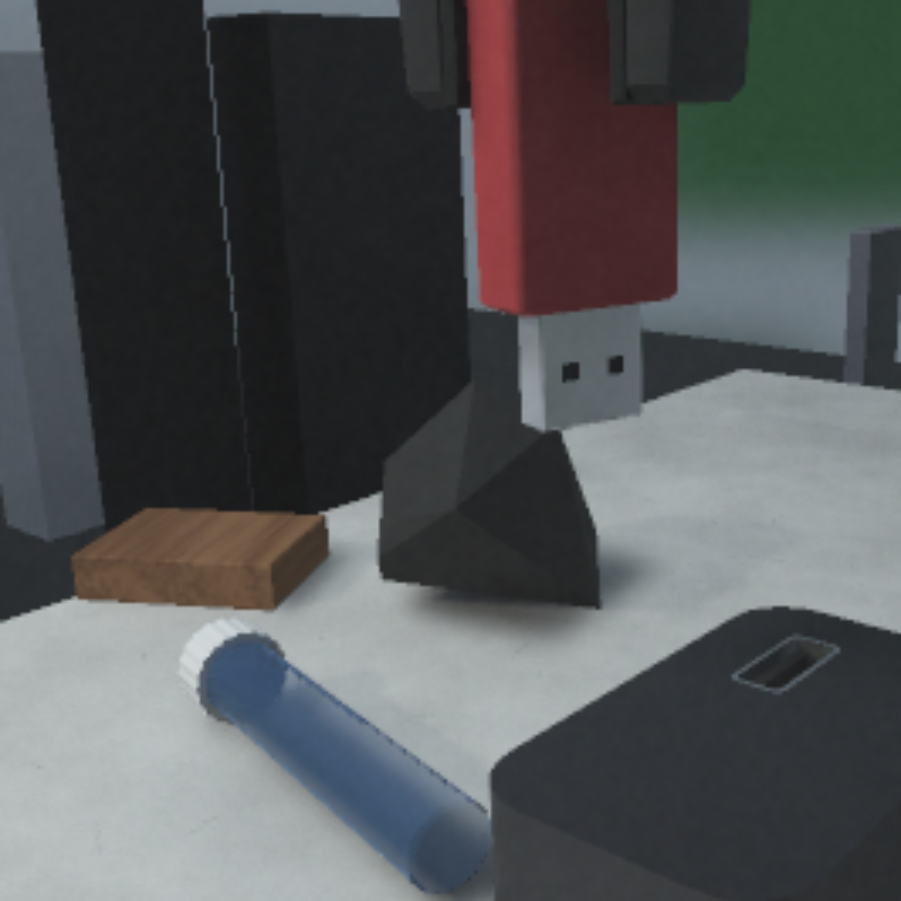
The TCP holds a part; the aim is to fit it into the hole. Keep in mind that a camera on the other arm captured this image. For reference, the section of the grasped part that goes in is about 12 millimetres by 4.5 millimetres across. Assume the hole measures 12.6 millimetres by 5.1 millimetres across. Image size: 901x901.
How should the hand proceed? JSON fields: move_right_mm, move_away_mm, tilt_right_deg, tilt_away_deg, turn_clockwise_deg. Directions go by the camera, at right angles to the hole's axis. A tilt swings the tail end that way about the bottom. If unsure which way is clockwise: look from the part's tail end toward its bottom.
{"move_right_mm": 21.5, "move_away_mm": -1.5, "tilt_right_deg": 0, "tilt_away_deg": -1, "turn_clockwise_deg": -19}
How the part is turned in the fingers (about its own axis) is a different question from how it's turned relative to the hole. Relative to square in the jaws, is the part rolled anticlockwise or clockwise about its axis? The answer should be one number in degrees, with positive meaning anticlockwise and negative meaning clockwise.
-29.6
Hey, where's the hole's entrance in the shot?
[787, 662]
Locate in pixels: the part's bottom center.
[582, 419]
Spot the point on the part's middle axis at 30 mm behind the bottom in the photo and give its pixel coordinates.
[575, 115]
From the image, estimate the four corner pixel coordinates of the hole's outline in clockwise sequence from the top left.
[735, 677], [795, 637], [837, 648], [778, 691]
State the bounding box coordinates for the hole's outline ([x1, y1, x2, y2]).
[735, 637, 837, 691]
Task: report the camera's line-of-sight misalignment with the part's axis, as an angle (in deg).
76.0°
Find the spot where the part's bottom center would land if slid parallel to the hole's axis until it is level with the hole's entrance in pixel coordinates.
[586, 652]
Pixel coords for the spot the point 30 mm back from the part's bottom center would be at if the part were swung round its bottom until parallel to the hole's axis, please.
[578, 115]
